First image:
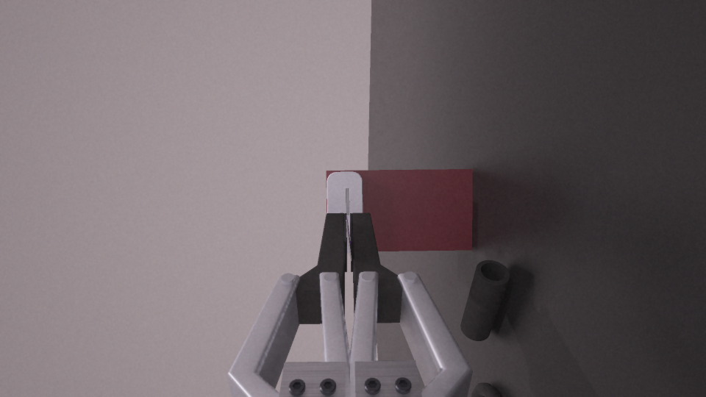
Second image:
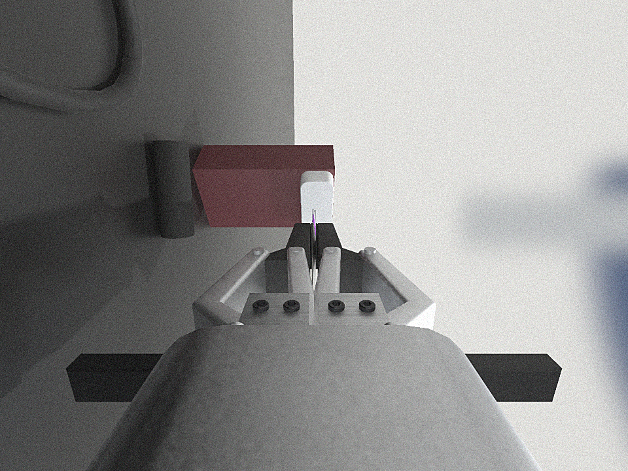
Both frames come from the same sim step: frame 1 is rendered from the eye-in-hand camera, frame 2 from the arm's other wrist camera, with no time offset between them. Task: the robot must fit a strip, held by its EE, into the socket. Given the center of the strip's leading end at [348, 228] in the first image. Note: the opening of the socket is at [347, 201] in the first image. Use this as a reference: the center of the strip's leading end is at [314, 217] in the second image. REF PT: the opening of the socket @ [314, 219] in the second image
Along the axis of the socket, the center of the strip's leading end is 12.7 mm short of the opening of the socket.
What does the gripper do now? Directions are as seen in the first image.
Turn the strip 6 deg clockwise, as seen from its tail end. Shift the strip 12.8 mm up in the image. Then slide it straight in.
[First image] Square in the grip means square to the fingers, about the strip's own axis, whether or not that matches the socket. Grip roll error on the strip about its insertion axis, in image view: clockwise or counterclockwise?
counterclockwise
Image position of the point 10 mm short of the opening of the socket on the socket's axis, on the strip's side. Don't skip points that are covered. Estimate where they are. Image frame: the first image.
[347, 203]
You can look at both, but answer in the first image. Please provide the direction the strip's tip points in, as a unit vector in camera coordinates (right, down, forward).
[-0.02, -0.03, 1.00]
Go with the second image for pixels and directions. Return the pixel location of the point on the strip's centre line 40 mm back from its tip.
[313, 275]
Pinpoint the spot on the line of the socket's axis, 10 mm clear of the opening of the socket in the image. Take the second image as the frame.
[314, 230]
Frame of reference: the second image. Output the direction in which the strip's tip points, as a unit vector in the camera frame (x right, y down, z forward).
[0.01, -0.73, 0.68]
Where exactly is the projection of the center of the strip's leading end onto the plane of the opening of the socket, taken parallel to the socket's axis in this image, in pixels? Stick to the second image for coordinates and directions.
[314, 202]
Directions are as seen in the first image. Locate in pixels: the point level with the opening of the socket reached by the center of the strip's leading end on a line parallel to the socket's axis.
[348, 225]
